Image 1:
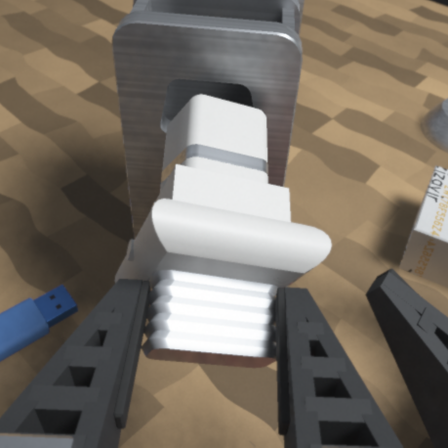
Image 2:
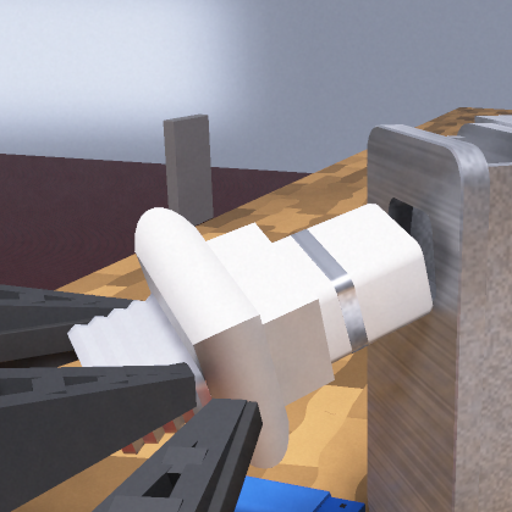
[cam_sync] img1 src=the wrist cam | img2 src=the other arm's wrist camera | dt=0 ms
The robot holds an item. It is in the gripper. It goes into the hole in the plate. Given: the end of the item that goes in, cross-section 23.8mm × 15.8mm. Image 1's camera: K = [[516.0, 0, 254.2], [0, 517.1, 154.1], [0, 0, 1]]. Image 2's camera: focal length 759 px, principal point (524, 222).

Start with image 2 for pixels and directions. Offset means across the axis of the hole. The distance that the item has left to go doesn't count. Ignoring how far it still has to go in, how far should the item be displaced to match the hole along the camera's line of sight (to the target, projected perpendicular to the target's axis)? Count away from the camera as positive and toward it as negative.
+3 mm

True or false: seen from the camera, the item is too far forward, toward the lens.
True

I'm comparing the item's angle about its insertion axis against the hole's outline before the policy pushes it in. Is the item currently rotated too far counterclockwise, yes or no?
No.

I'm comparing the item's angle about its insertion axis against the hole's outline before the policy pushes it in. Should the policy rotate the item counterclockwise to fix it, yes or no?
Yes.

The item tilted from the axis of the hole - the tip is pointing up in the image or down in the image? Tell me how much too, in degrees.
Up, 17°
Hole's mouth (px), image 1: (209, 110)
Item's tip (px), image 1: (221, 120)
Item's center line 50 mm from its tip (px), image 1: (213, 325)
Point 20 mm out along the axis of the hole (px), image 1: (198, 161)
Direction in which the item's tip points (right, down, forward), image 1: [-0.01, -0.83, 0.56]
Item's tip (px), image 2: (399, 252)
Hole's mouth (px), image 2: (408, 246)
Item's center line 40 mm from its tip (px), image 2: (196, 345)
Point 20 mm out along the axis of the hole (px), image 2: (310, 257)
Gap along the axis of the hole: 4 mm
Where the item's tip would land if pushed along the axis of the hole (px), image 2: (416, 250)
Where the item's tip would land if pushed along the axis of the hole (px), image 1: (222, 112)
